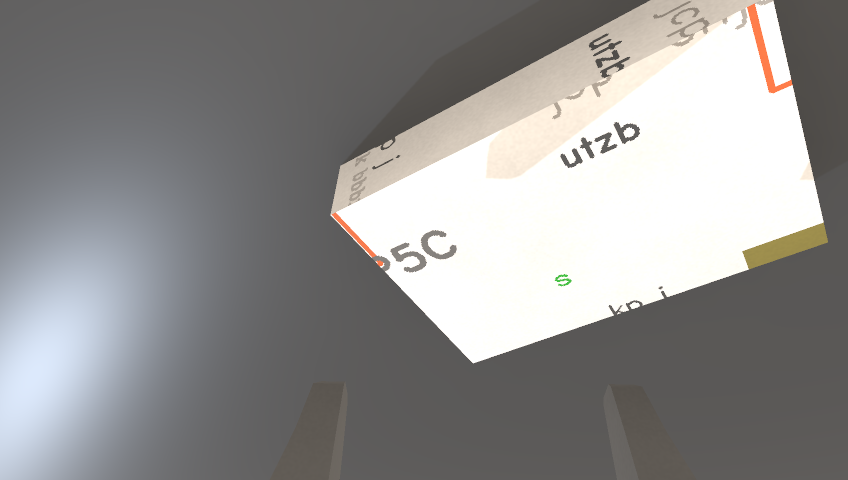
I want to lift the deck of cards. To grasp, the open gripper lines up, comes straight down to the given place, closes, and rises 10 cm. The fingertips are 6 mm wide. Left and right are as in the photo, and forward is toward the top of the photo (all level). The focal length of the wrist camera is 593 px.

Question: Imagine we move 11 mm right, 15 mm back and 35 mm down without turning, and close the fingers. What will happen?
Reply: It slips out as the fingers close.

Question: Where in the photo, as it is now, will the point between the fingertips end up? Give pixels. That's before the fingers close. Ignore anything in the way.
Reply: (509, 305)
